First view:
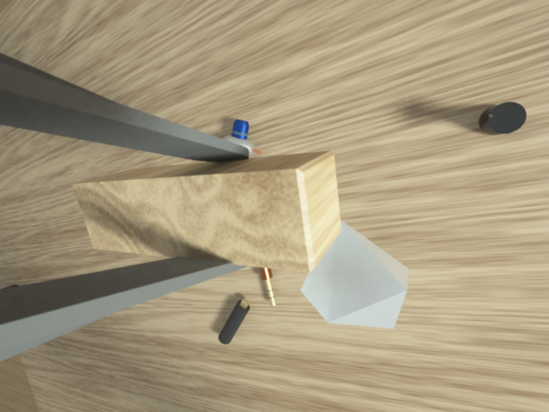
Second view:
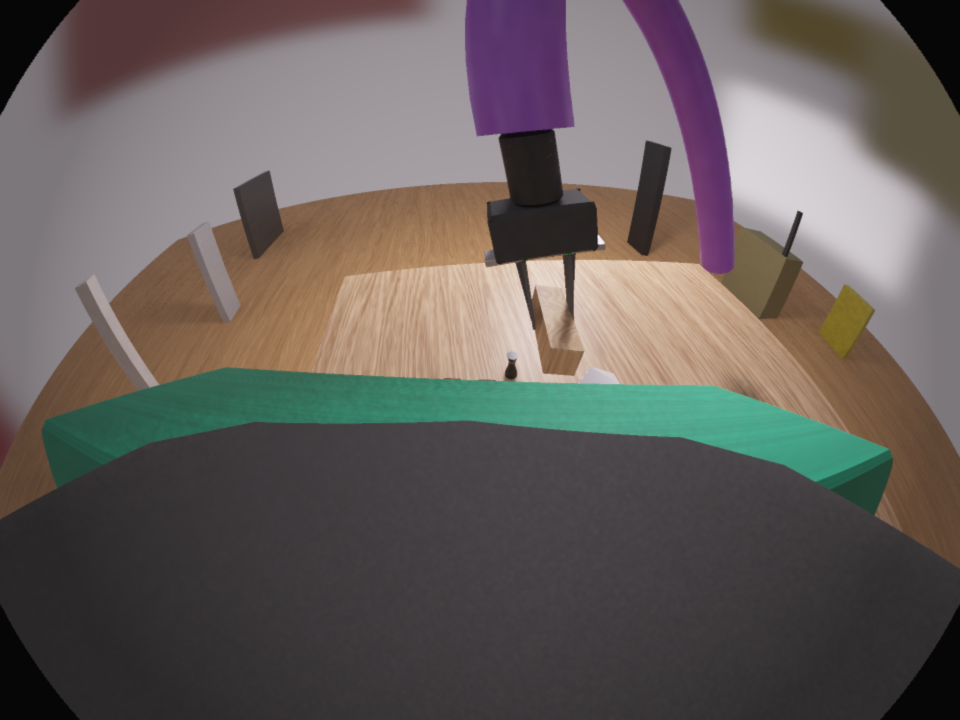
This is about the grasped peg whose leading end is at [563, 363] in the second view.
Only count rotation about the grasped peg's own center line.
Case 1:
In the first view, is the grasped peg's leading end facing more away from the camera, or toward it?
away
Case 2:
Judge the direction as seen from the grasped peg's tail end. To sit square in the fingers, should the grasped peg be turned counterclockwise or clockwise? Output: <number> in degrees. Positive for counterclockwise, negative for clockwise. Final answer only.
-18
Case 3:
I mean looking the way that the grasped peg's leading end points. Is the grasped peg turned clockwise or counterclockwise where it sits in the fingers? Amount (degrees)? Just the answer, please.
counterclockwise, 18°
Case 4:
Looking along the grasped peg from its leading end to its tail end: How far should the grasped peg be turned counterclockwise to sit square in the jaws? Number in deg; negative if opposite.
18
